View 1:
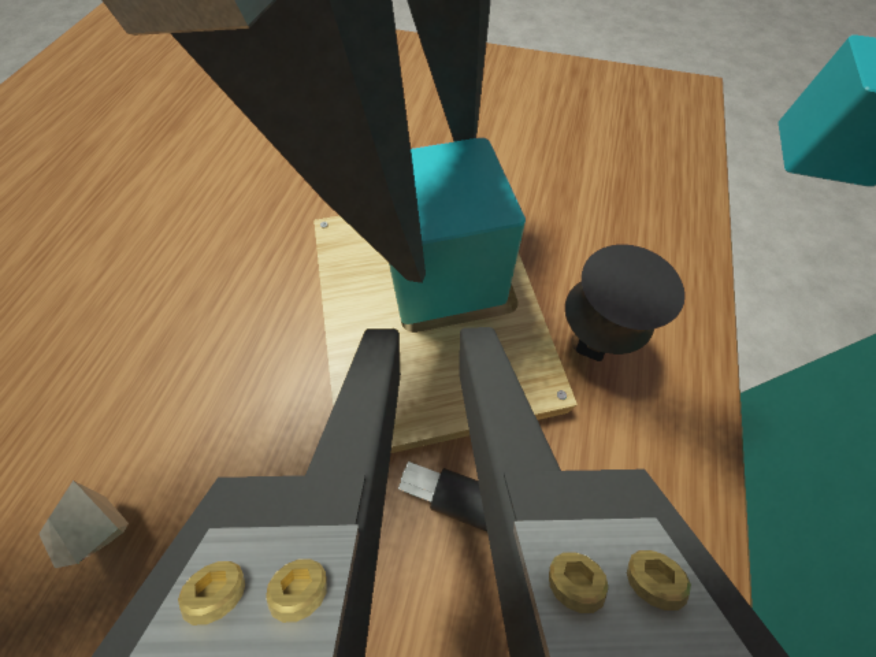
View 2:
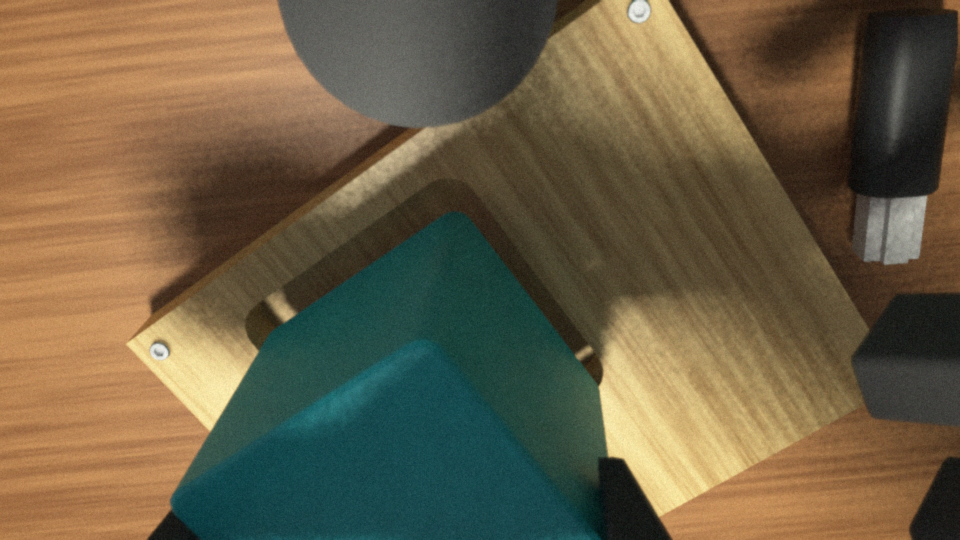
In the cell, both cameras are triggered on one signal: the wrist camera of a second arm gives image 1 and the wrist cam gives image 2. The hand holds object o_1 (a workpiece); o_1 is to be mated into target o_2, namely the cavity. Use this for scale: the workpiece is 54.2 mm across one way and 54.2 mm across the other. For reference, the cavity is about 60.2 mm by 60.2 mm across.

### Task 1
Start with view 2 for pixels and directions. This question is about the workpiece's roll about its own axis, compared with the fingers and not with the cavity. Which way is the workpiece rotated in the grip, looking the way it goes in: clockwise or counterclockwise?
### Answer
counterclockwise
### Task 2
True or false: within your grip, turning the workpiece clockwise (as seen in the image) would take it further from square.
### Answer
False
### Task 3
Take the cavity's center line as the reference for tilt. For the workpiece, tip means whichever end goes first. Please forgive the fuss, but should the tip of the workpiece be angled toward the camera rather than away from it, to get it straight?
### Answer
No
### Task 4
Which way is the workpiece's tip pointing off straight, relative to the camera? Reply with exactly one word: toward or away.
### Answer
toward
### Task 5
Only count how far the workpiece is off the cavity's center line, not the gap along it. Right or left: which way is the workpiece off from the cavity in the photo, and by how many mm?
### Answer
Right, 2.2 mm
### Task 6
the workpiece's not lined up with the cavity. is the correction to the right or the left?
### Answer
to the left
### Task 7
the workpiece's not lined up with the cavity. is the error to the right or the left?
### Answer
to the right
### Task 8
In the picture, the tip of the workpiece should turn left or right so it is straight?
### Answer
left
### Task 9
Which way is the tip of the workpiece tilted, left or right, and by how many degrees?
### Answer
Right, 2 degrees
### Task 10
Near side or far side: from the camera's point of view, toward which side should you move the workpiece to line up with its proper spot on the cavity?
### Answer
Near side
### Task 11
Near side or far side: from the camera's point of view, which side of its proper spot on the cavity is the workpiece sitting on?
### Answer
Far side
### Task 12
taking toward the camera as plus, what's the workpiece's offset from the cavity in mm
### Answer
-2.3 mm
